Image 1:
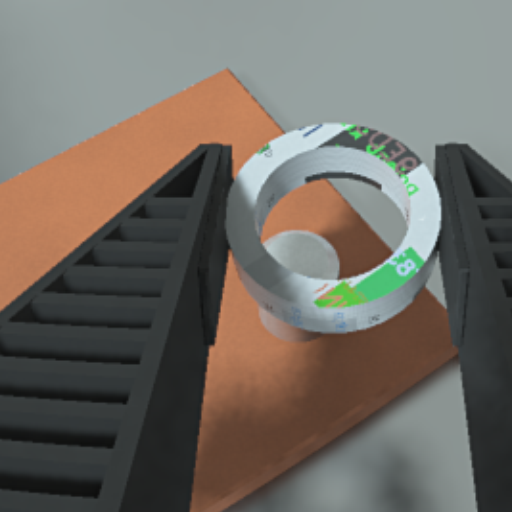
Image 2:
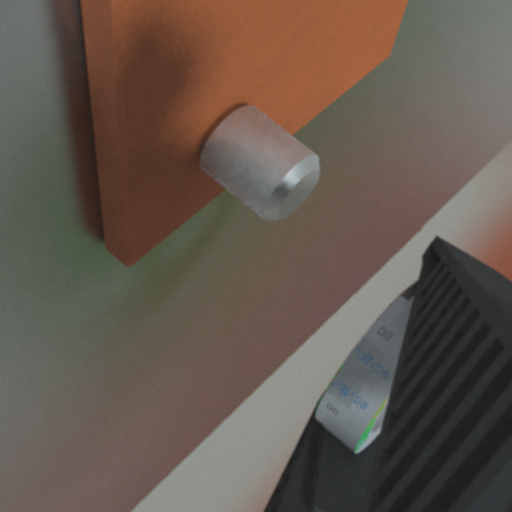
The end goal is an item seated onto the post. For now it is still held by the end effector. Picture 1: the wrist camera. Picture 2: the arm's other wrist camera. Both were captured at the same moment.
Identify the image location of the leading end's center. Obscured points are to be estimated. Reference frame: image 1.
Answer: [335, 240]
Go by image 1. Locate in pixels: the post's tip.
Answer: [295, 260]
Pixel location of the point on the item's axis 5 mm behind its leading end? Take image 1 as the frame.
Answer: [333, 223]
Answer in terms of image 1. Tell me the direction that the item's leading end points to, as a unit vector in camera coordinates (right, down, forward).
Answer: [0.04, 0.67, 0.74]
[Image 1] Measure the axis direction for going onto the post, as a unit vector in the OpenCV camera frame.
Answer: [0.00, 0.71, 0.70]
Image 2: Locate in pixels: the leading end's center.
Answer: [374, 346]
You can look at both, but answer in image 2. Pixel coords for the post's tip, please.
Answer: [299, 194]
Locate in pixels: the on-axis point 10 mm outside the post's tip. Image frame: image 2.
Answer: [340, 226]
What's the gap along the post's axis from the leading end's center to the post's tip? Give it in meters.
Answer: 0.0299 m
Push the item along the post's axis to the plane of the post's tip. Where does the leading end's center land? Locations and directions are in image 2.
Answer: [241, 237]
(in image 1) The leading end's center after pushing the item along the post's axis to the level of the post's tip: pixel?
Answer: [334, 332]
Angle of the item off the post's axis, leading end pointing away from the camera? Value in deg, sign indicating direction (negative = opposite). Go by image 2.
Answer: +4
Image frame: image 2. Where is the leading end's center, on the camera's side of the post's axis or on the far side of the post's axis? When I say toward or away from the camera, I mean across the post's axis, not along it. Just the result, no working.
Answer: Camera's side
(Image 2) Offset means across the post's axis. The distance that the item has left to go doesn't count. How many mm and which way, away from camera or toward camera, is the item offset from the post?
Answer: 10.3 mm toward the camera.
